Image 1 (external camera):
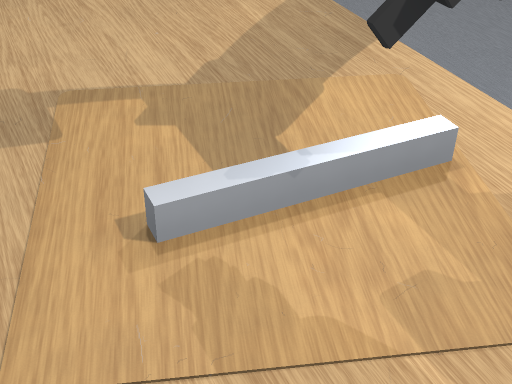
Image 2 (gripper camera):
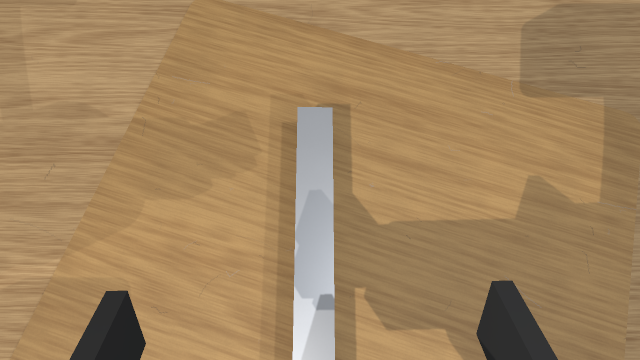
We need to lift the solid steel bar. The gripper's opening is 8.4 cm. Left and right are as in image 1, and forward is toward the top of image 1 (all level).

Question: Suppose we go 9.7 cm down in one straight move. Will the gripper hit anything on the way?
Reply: No
